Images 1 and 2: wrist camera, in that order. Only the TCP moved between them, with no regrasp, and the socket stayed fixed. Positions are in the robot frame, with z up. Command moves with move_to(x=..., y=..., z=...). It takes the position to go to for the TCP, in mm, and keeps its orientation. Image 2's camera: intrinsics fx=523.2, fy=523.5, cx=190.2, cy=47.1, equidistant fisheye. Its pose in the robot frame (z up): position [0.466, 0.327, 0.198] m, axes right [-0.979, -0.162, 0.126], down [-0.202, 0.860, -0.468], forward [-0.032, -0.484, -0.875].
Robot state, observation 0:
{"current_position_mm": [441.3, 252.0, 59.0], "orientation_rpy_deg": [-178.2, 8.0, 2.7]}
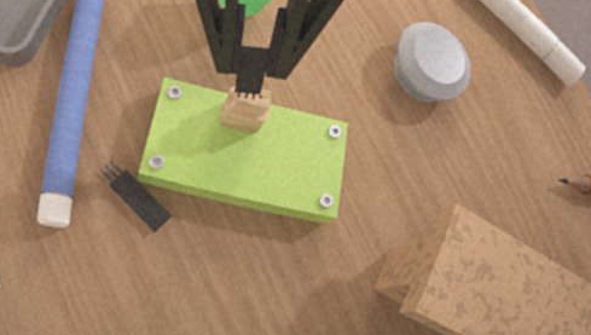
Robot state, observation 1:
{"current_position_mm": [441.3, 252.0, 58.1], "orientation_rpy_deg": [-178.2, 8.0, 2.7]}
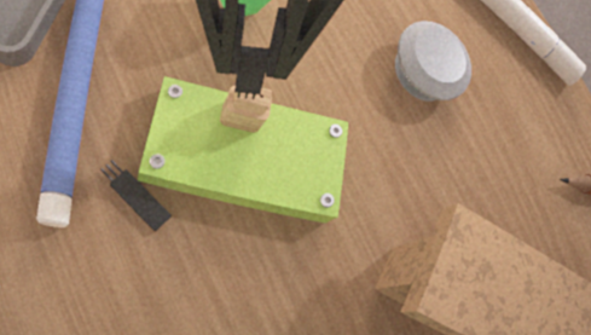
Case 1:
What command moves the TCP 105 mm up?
move_to(x=441.3, y=252.0, z=163.1)
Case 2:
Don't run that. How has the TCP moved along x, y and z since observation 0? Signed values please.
[0.0, 0.0, -0.9]
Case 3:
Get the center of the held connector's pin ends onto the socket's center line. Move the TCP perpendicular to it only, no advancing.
move_to(x=438.3, y=249.9, z=58.1)
